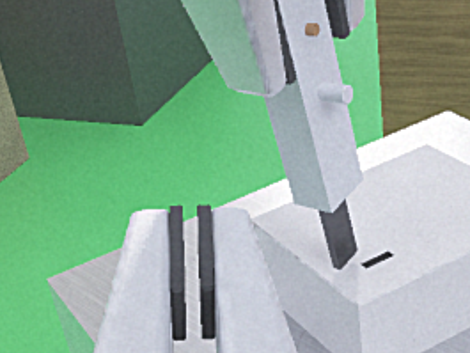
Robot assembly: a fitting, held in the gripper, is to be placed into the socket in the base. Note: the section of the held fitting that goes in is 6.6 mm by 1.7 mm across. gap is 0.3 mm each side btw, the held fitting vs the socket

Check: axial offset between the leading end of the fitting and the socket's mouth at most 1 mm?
Yes
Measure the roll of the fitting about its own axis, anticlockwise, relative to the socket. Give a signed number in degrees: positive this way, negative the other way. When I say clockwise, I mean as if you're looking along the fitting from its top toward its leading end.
+21
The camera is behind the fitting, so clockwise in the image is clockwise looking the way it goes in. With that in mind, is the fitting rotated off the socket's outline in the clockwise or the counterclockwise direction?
It's rotated off in the counterclockwise direction.
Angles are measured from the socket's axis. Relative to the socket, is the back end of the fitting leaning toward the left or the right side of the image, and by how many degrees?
Toward the left side, 7 degrees
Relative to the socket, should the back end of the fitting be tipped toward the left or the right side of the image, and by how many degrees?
Toward the right side, 7 degrees
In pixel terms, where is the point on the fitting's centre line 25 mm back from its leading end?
[320, 158]
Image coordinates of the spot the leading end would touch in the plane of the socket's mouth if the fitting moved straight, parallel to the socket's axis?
[346, 263]
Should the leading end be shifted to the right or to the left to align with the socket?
Right
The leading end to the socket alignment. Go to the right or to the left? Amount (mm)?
Right, 6.3 mm
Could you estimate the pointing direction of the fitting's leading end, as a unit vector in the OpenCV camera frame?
[0.27, 0.74, 0.61]
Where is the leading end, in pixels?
[345, 259]
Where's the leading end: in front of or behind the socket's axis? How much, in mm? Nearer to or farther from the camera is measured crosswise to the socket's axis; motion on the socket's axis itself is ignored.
In front, 0.5 mm
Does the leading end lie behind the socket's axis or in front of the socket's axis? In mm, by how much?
In front, 0.5 mm
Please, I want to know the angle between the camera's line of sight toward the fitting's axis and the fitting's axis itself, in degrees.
52°
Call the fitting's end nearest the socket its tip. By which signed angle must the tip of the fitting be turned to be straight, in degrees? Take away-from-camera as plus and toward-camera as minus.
-4°
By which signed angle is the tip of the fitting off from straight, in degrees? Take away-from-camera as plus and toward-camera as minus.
+4°
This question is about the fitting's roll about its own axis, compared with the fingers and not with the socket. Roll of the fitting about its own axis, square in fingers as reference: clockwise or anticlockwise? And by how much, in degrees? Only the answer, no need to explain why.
Anticlockwise, 2°
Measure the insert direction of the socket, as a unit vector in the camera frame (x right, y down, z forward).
[0.15, 0.80, 0.58]
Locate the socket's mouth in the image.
[377, 259]
